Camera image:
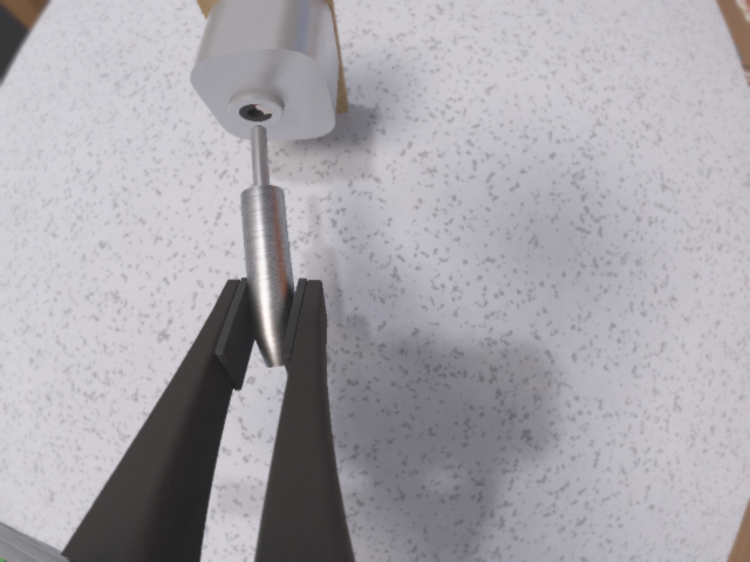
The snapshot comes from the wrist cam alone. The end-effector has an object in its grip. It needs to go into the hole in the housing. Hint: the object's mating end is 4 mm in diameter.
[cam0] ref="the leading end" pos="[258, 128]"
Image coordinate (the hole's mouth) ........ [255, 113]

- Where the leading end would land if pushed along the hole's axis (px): [260, 112]

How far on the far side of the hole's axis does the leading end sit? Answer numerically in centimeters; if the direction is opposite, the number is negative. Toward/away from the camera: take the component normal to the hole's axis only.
-0.1
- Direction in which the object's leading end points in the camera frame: [-0.15, -0.98, 0.14]

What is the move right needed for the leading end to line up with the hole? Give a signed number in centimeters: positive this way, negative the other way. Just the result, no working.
-0.1
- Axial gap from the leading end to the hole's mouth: 0.5 cm
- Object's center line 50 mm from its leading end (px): [276, 332]

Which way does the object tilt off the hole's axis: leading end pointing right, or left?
Left

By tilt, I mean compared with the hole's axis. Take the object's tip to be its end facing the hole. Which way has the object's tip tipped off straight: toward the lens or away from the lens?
Away from the lens, by 3°.

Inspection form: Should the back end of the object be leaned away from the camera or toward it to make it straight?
The back end should be leaned 3° away from the camera.
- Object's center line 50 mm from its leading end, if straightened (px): [241, 334]
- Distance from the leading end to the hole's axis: 0.1 cm
